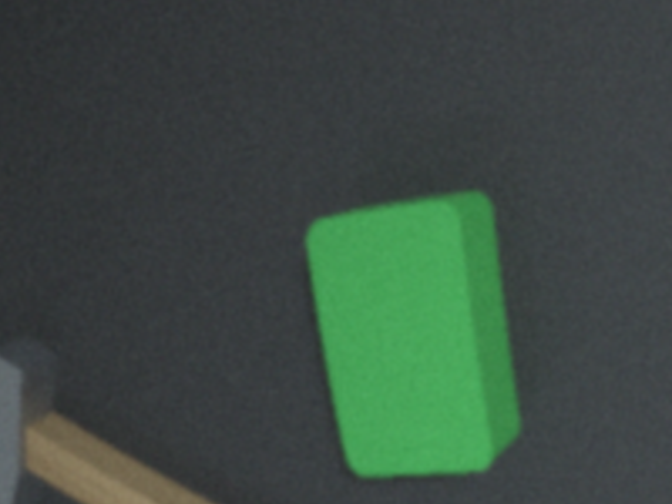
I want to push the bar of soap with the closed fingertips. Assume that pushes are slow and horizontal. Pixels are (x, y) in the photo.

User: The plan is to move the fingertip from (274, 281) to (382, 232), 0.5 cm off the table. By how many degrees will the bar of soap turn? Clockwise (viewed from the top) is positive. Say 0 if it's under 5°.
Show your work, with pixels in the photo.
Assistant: In the photo, it goes mostly right.
The center of mass is at (414, 335). Projected to the push's height, it's at (424, 329).
The push's line passes above the center of mass.
Pushing right, above the center of mass, turns it clockwise.
Answer: 25
